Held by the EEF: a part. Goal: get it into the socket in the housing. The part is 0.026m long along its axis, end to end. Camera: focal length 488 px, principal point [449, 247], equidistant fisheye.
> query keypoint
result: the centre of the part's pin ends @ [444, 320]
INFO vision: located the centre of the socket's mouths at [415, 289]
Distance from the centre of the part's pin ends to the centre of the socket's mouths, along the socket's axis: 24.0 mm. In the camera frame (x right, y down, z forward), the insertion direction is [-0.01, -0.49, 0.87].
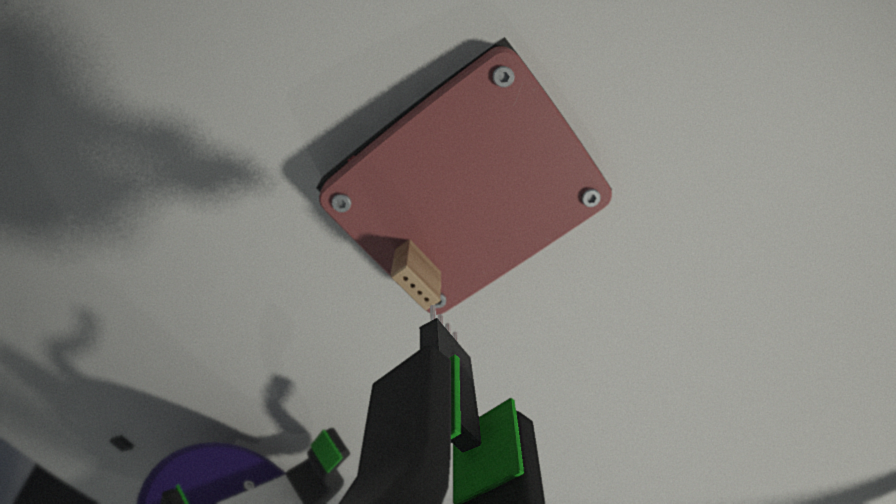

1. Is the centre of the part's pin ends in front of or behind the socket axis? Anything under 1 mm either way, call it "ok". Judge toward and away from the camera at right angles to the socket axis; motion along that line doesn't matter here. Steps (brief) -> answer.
Tip at [444, 320], socket at [415, 289]
Gap along the axis ≈ 24.0 mm
Pushed straight in, it lands at [444, 254]
Its miss has a component of 36.7 px toward the viewer
Scale that way ≈ 3.68 px/mm
Offset = 36.7 / 3.68 = 10.0 mm
Answer: in front

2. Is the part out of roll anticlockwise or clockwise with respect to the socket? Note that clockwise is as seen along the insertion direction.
clockwise

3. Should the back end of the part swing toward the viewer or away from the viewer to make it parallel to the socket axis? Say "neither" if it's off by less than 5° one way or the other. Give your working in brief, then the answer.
Tip at [444, 320]
10 mm back along its center line: [447, 358]
If it were straight, that would be at [443, 357]
The difference has a component of 0.7 px away from the viewer
At about 4.4 px/mm, that's 0.7 / 4.4 = 0.2 mm
Its back end leans asin(0.2 / 10) = 1° that way, so its tip points toward the viewer
Answer: neither

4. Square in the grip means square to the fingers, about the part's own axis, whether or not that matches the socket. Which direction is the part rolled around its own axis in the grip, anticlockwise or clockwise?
clockwise
